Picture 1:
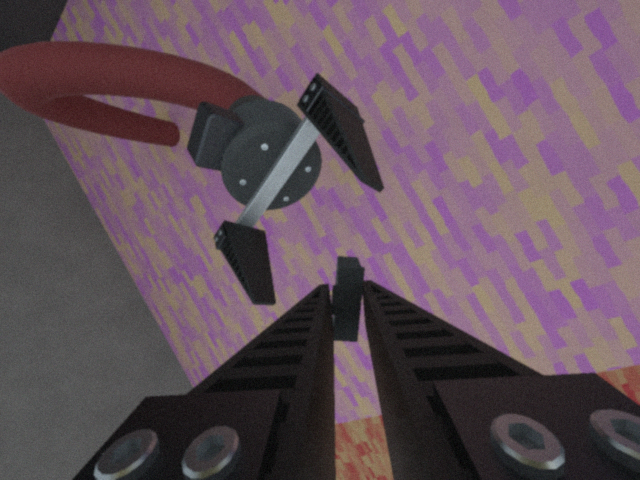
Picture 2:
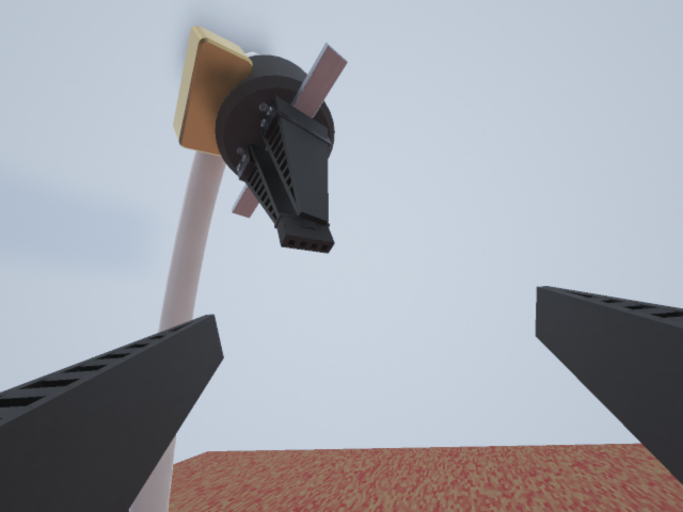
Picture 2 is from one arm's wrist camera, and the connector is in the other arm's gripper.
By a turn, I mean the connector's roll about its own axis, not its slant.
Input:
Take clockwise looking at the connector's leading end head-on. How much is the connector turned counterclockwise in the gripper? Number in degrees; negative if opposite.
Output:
+10

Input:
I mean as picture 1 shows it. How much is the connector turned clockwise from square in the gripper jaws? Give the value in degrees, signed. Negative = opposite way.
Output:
+10

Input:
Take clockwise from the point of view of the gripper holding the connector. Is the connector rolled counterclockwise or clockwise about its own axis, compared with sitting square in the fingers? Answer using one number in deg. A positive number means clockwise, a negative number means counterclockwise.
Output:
+10

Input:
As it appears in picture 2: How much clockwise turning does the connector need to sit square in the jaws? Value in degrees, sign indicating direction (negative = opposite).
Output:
+10
